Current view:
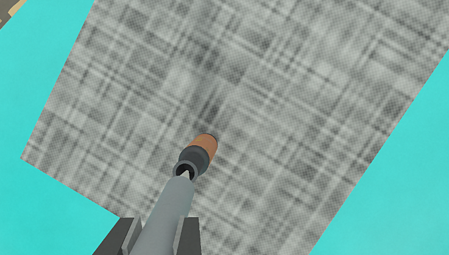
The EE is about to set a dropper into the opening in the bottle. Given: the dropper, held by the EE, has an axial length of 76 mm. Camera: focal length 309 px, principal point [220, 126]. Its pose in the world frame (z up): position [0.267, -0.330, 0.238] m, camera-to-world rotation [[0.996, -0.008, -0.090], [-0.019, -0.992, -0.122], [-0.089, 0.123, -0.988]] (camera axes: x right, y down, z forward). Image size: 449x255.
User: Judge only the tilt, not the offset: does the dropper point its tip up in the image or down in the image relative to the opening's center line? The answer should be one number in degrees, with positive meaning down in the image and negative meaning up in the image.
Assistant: -6
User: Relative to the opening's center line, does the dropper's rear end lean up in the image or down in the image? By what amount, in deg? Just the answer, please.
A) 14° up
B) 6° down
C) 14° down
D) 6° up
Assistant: B
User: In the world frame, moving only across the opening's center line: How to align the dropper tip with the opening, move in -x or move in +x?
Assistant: -x
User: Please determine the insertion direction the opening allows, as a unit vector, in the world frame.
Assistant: [0.00, 0.00, -1.00]
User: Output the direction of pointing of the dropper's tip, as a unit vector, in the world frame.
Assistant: [-0.05, 0.10, -0.99]
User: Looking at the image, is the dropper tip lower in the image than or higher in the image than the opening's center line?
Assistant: higher
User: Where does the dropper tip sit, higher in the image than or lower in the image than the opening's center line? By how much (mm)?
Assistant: 3.7 mm higher
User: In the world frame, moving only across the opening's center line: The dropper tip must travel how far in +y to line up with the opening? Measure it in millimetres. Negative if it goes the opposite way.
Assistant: -3.6
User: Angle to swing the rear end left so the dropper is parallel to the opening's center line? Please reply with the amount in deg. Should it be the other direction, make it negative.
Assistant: 3
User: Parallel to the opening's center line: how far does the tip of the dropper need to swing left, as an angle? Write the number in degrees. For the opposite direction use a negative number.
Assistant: -3
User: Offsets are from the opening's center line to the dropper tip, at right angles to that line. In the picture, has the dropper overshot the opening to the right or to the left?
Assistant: It has overshot to the right.
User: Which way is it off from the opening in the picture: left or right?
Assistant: Right
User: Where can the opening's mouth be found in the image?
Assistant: [185, 172]
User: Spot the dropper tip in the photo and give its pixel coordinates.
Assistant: [187, 171]
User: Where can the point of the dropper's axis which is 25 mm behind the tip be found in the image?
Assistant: [178, 194]
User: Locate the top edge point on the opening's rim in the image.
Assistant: [185, 163]
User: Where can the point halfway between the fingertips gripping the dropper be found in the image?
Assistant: [163, 236]
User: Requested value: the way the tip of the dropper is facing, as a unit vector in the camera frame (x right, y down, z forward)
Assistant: [0.04, -0.22, 0.97]
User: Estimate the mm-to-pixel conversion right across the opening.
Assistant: 1.9
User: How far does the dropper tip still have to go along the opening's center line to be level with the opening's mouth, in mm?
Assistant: 11.1 mm
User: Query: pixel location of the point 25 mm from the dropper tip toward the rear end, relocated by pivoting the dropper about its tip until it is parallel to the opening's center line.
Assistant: [175, 188]
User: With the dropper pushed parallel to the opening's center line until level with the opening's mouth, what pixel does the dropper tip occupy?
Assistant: [191, 166]
